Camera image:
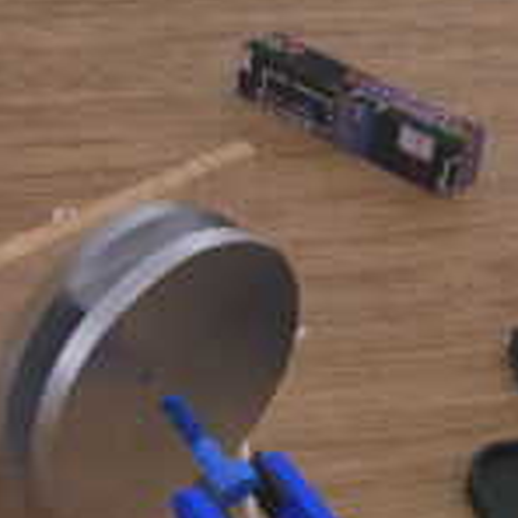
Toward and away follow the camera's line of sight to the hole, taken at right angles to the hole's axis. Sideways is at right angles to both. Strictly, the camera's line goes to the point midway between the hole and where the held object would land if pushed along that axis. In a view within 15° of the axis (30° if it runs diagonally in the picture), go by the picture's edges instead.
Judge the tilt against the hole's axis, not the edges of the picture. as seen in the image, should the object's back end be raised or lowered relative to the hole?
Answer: it should be raised.
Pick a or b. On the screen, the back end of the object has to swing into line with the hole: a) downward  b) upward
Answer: b
